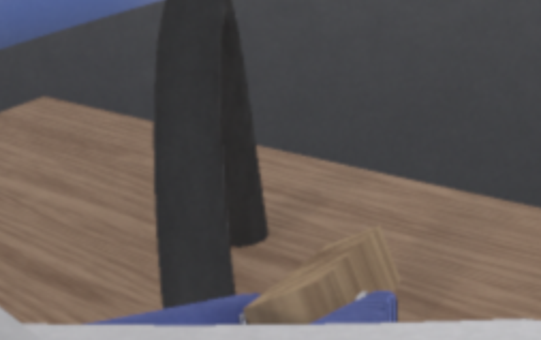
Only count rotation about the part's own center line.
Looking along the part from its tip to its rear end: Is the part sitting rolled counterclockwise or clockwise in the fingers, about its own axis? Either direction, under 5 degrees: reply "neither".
clockwise
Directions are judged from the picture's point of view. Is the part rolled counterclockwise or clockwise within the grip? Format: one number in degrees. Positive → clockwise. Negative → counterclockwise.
-19
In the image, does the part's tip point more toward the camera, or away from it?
away
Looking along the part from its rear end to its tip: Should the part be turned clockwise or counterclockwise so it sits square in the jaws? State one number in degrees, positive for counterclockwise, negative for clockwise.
-19
